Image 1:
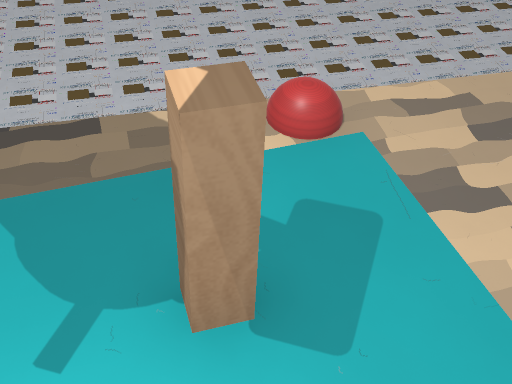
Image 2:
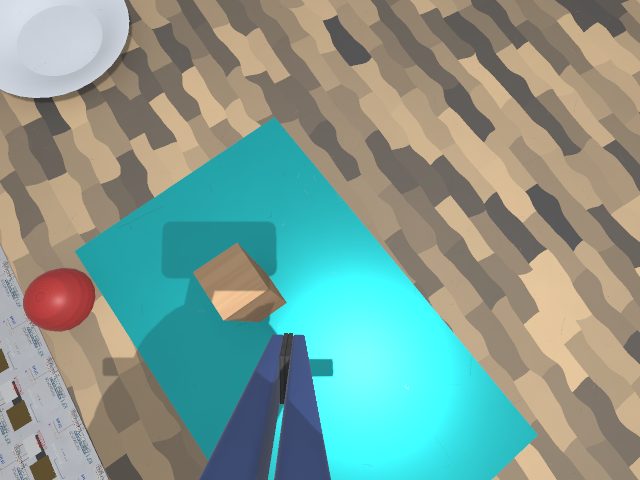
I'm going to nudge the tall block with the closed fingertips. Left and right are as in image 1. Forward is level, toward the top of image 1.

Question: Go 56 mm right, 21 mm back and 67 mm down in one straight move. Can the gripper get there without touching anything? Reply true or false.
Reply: true
